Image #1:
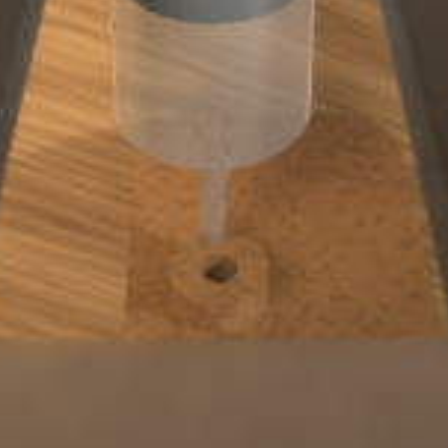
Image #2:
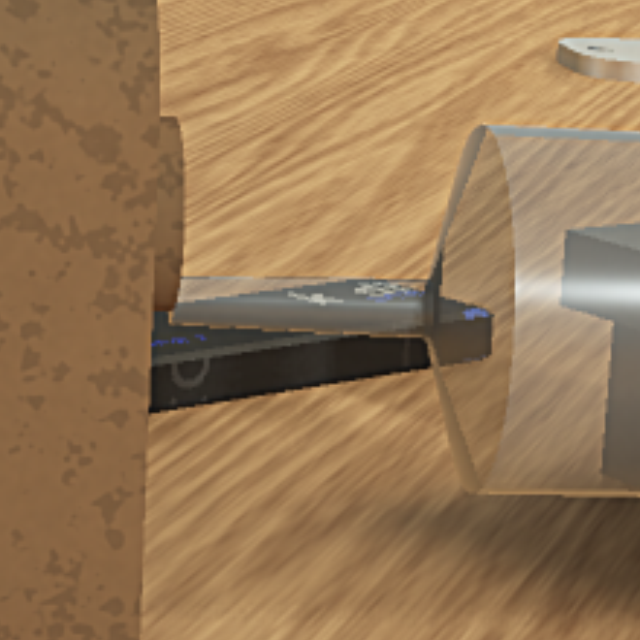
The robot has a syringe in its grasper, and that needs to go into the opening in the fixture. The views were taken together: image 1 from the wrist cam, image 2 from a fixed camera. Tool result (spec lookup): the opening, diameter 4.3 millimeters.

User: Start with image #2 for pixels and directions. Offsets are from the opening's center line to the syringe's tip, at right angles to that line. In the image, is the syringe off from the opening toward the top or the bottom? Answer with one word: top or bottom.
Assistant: bottom
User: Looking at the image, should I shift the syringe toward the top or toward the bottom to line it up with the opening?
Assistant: Shift it toward the top of the image.
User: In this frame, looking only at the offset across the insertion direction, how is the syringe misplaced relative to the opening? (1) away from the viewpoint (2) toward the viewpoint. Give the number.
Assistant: 1
